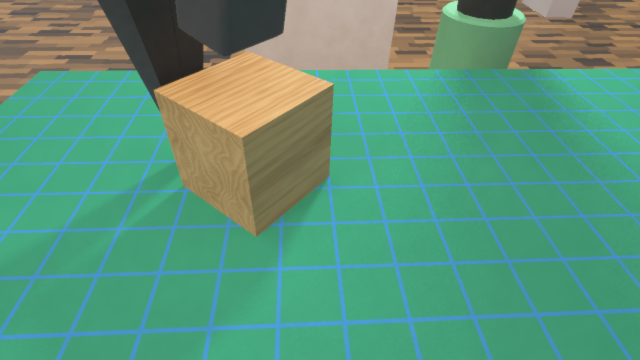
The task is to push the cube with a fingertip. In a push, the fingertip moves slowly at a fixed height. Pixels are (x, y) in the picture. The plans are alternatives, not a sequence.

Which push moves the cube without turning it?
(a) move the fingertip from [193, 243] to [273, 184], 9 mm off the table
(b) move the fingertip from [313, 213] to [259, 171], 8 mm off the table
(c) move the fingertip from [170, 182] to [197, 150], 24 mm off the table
(b)

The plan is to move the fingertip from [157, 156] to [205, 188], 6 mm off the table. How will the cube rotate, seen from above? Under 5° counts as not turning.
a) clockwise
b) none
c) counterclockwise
c

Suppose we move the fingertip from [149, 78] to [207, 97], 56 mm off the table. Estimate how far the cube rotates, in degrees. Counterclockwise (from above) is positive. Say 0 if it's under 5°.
8

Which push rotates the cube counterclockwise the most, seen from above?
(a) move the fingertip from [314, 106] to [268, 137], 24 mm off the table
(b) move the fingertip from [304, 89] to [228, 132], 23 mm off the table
(b)

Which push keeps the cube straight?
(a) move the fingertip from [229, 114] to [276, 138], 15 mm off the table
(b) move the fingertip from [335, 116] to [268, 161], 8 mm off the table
(b)
